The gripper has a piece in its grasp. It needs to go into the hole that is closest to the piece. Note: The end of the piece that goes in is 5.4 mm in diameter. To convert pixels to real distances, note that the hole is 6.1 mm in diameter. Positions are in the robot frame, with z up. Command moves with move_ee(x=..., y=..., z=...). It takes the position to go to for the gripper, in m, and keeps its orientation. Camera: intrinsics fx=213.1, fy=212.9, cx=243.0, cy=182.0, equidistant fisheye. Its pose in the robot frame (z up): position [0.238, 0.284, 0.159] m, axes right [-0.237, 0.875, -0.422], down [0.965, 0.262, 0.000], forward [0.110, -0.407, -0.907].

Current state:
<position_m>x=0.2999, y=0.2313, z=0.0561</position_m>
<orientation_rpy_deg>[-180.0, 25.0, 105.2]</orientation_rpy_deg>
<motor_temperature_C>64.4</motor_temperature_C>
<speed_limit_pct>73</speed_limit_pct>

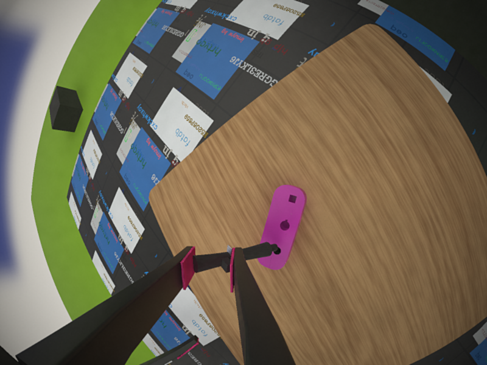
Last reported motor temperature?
64.4 C

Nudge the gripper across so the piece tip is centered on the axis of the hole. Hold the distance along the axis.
move_ee(x=0.3048, y=0.2319, z=0.0561)
